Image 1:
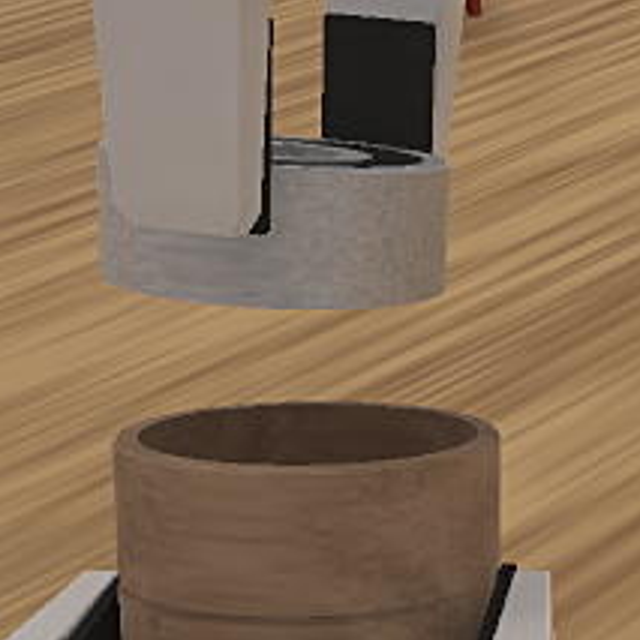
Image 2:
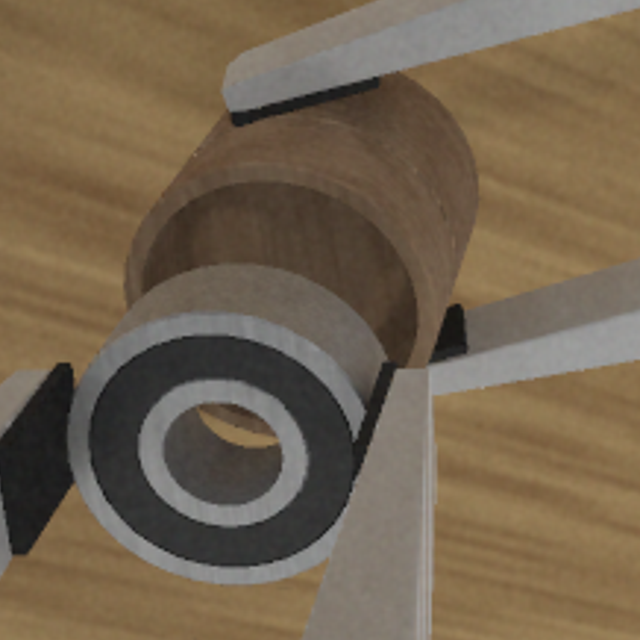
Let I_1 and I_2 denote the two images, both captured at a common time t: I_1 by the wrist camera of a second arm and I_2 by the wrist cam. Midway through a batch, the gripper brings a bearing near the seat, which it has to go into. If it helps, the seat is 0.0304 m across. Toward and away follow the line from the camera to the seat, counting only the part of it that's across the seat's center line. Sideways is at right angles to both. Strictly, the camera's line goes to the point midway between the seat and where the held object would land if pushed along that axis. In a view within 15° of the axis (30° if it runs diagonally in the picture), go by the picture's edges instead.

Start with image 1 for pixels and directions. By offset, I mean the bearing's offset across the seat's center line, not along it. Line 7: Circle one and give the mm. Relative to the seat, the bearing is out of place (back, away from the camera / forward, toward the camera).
Back, away from the camera, 1 mm
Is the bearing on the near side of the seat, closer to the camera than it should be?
No
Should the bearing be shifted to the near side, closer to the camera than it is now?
Yes
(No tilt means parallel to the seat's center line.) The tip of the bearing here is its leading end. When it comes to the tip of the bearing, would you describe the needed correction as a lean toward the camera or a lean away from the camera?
Toward
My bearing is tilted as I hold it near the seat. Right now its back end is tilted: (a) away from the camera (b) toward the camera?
b
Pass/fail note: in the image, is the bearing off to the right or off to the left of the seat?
Off to the left
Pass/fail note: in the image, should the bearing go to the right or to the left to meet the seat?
To the right
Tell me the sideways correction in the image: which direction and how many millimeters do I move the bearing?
Right, 3 mm
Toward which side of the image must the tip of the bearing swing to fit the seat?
Right
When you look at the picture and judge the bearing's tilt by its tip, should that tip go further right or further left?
The tip should go further right.
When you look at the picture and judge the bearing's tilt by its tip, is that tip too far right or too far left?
The tip is too far left.
